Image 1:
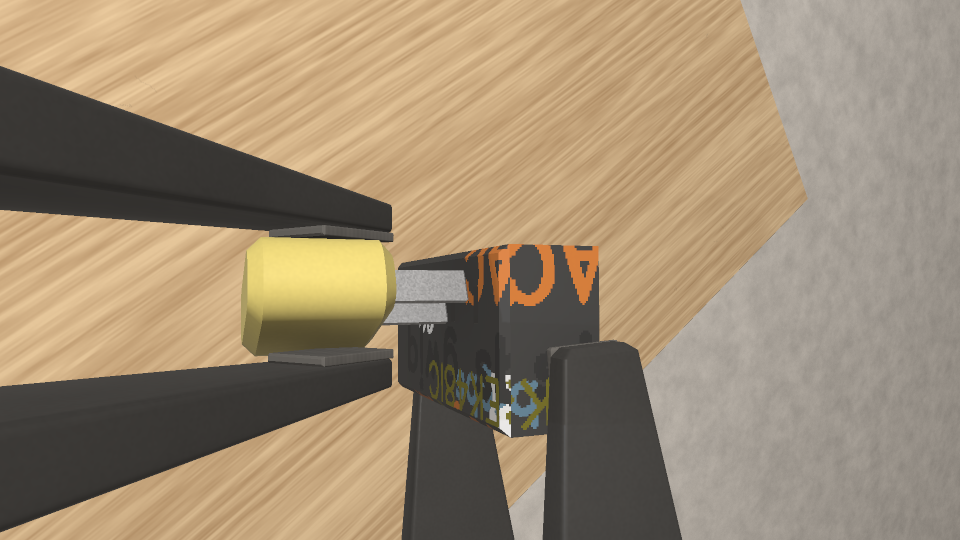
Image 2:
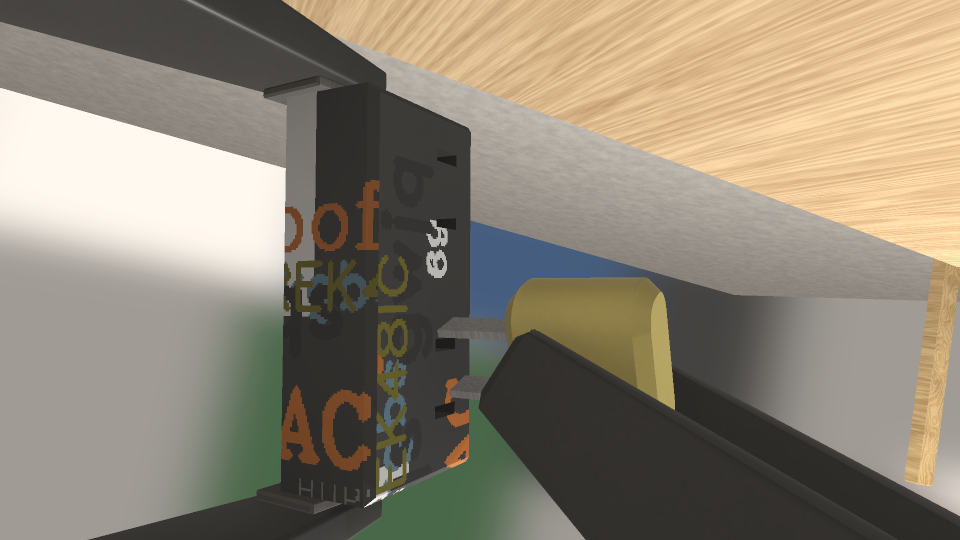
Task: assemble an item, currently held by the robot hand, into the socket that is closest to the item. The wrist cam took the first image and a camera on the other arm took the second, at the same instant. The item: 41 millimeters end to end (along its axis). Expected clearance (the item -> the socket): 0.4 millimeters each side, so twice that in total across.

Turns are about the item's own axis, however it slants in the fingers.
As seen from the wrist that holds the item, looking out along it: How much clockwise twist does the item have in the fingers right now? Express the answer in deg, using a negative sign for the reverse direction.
-21
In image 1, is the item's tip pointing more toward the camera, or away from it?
away
